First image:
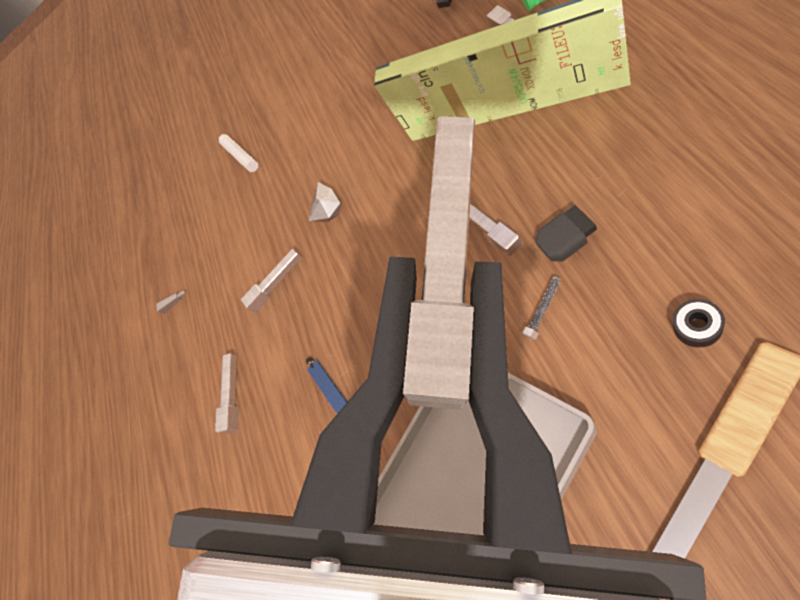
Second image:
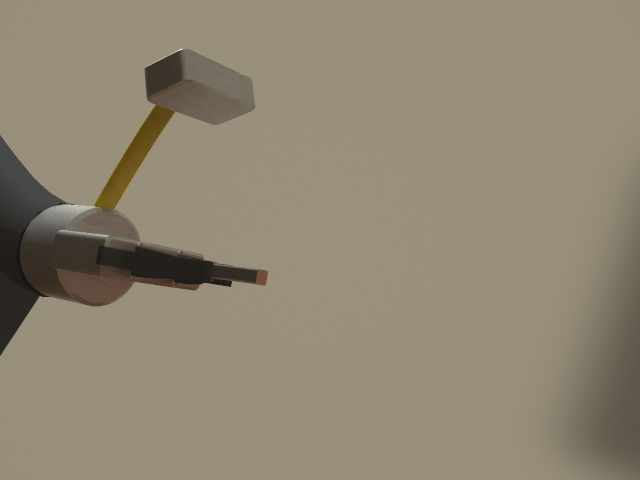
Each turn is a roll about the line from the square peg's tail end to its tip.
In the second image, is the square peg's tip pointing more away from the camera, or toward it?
Toward
